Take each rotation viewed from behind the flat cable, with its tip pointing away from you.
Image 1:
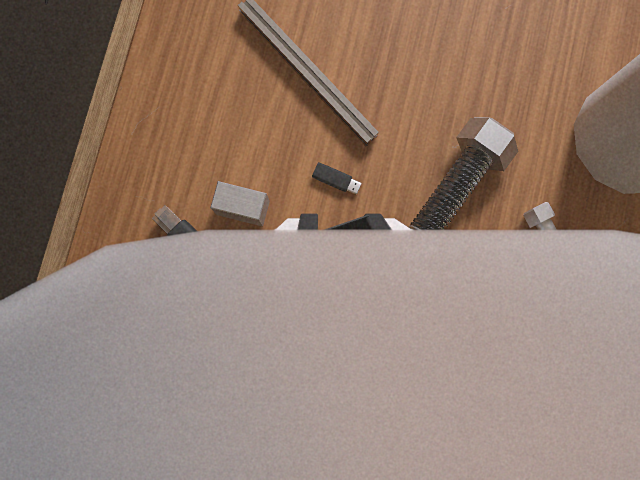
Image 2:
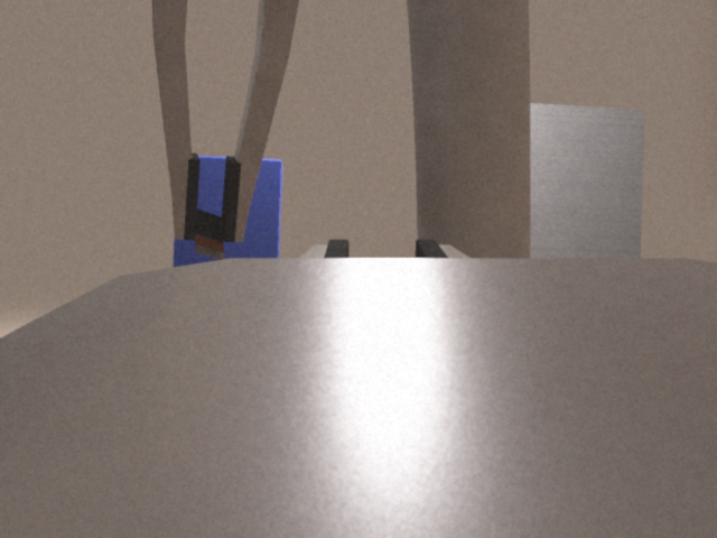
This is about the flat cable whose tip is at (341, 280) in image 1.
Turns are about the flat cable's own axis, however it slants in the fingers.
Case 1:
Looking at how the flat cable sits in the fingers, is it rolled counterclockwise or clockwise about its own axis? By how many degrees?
24° counterclockwise
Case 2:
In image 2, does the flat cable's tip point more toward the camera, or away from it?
Toward
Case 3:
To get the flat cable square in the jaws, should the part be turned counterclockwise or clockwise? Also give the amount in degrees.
24° clockwise
